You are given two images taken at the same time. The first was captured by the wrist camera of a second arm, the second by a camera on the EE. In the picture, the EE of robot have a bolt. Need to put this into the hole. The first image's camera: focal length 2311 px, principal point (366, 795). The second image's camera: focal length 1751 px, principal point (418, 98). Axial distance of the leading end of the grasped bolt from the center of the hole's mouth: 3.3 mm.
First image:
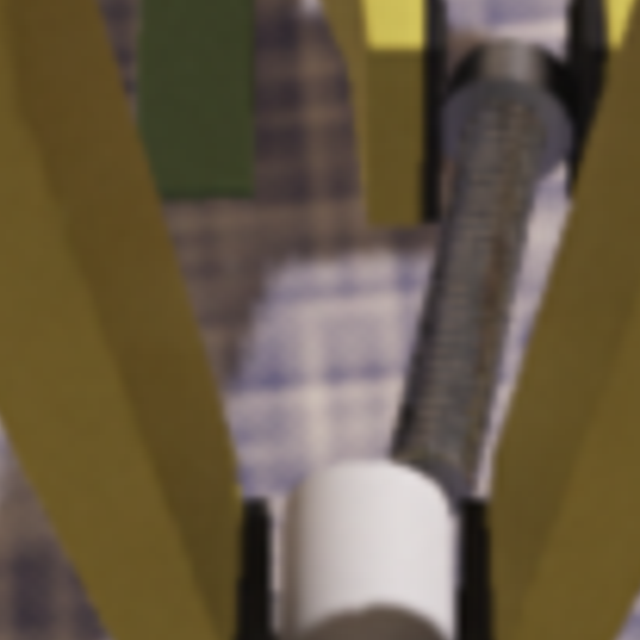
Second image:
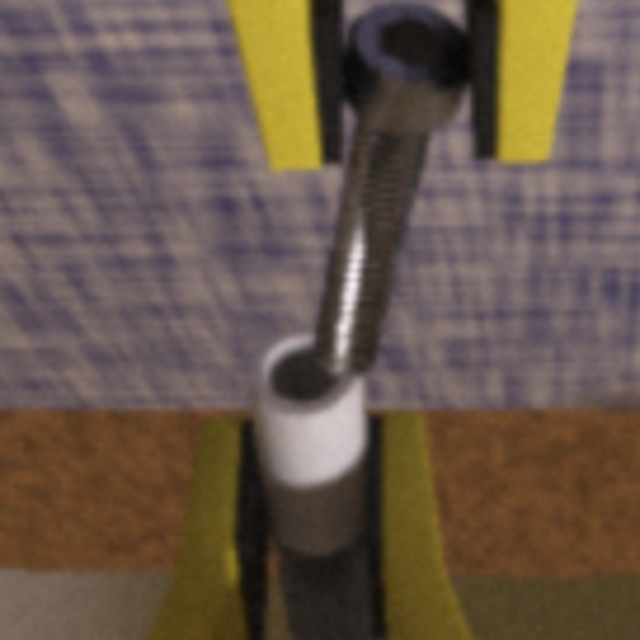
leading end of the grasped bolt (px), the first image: (428, 486)
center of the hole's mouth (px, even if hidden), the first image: (365, 516)
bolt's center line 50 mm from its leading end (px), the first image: (512, 102)
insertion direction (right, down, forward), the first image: [0.00, 0.82, -0.58]
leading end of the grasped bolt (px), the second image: (345, 351)
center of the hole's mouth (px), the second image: (302, 369)
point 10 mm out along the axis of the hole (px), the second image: (296, 320)
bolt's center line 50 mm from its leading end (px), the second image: (408, 55)
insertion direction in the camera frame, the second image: [0.02, 0.68, 0.74]
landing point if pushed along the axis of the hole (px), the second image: (346, 366)
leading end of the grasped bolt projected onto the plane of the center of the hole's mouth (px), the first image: (429, 517)

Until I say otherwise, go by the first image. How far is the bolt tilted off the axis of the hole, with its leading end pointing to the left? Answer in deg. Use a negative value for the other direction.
10

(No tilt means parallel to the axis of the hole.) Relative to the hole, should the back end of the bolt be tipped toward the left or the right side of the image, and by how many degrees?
Toward the left side, 10 degrees

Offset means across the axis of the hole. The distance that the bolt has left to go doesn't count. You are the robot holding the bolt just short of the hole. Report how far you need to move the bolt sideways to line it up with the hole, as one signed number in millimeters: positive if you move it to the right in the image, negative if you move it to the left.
-5.2 mm

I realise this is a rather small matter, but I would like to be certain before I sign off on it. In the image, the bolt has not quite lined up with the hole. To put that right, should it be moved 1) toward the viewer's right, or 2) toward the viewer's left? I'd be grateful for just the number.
2

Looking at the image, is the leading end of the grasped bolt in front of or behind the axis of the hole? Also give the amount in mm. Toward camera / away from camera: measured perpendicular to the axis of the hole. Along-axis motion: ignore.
behind, 0.2 mm
